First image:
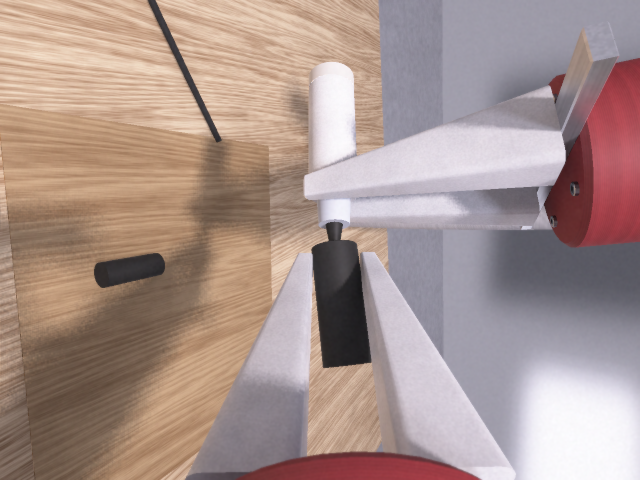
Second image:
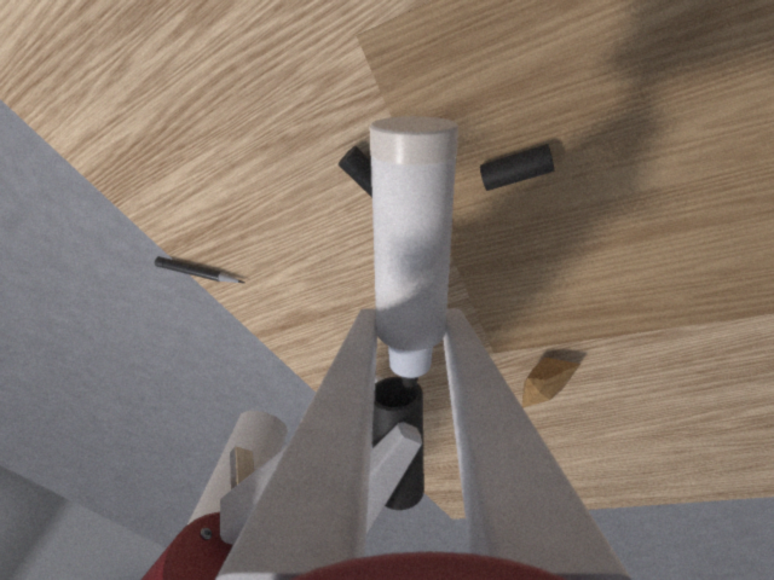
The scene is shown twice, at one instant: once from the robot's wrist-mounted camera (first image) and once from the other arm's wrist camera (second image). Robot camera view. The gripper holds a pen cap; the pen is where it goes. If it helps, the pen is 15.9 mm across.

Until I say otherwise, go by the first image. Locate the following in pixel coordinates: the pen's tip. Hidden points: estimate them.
[334, 244]

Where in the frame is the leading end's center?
[334, 246]

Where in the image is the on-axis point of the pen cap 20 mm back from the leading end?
[339, 292]

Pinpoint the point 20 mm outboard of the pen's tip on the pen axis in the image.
[335, 289]

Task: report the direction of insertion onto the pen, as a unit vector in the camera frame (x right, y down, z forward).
[-0.02, -0.95, 0.31]

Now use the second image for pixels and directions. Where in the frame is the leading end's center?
[395, 392]

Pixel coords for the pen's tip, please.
[409, 384]

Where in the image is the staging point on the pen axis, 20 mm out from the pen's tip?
[409, 424]

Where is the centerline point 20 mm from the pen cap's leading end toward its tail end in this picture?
[397, 435]

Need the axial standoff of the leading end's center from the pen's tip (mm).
3

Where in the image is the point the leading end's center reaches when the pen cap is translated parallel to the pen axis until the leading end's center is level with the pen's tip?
[395, 386]

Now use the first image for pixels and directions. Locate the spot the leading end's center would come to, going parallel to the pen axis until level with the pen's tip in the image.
[334, 240]

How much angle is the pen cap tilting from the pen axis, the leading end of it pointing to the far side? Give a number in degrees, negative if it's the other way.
0

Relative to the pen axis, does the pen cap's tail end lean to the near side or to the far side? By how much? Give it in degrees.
0°

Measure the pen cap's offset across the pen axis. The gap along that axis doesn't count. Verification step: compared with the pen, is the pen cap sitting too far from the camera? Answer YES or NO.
NO

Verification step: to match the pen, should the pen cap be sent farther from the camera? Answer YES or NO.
YES

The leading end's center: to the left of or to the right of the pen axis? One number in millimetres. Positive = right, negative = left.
0

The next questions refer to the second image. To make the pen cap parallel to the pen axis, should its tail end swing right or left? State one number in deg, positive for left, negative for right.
2

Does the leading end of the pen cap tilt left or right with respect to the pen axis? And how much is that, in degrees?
2° left

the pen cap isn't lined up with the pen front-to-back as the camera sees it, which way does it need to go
back, away from the camera
